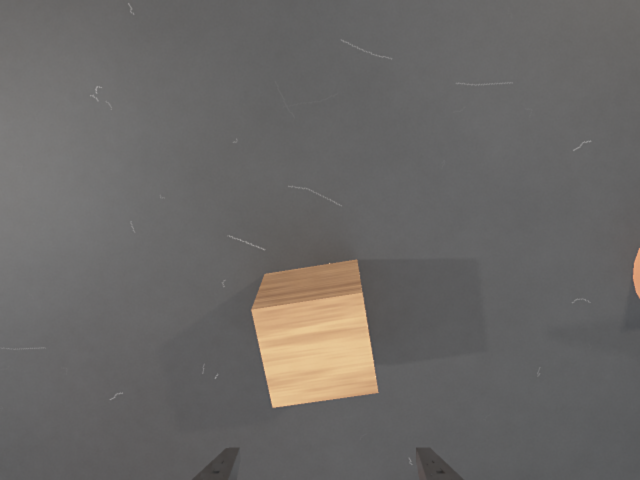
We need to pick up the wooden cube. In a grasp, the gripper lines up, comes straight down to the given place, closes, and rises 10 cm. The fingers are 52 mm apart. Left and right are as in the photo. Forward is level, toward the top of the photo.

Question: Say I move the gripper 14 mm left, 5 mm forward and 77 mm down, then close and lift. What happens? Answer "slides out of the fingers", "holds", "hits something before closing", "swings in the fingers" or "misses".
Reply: hits something before closing

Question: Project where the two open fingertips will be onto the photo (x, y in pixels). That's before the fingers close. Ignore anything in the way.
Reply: [236, 330] and [356, 329]

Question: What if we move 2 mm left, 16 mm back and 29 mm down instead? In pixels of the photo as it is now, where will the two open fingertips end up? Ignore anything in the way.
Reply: [248, 441] and [394, 440]

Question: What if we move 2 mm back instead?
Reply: [240, 458] and [415, 458]

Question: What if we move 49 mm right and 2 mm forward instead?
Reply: [406, 449] and [585, 449]
